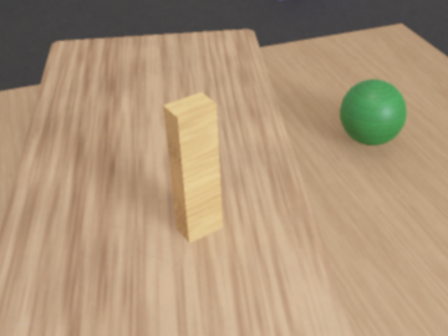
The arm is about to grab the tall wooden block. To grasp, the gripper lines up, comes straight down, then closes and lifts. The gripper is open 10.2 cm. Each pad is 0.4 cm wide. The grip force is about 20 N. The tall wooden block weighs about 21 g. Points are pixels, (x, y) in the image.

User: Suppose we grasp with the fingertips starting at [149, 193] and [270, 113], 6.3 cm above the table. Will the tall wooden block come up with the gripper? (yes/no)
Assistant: no
